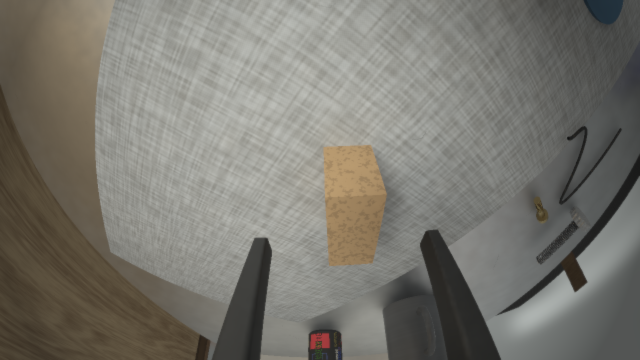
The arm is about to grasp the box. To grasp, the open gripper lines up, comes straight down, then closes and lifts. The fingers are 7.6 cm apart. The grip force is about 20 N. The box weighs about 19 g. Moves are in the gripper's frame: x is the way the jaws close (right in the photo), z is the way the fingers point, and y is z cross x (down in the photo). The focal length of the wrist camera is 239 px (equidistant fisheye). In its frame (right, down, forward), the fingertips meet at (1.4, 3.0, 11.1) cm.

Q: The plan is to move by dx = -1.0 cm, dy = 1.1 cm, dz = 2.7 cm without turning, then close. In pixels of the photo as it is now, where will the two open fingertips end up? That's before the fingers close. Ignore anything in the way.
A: (263, 218) and (389, 214)

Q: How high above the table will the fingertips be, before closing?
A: 2.7 cm

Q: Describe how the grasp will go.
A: It's held firmly, and lifts cleanly.

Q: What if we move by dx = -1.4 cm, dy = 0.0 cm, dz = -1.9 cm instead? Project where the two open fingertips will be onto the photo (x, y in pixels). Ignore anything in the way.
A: (236, 277) and (404, 273)

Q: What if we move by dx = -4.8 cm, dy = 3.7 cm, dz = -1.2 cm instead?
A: (207, 290) and (329, 296)

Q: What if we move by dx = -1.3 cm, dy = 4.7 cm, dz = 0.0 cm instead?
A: (265, 284) and (382, 281)

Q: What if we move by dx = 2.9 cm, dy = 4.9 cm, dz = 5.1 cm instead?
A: (328, 225) and (421, 219)
